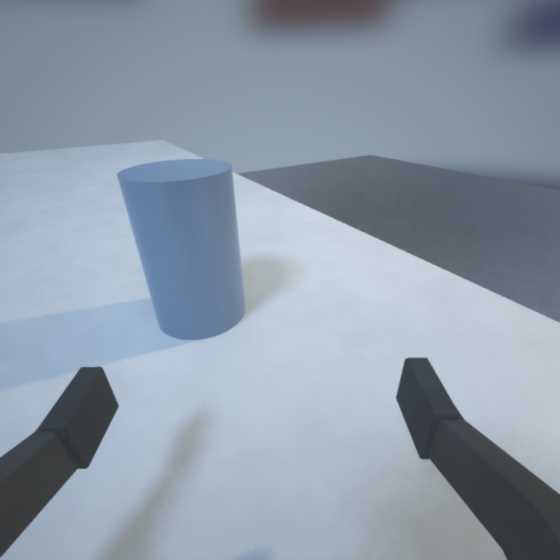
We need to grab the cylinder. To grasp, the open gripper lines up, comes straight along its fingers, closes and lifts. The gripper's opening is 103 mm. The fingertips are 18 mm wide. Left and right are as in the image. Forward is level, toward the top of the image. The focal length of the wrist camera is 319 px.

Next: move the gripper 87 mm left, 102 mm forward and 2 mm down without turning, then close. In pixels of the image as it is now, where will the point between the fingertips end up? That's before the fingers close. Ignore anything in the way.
(131, 262)

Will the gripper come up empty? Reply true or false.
true

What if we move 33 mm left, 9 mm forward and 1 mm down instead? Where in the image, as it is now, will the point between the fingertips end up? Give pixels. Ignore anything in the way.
(172, 367)

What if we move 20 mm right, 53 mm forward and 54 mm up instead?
(302, 191)
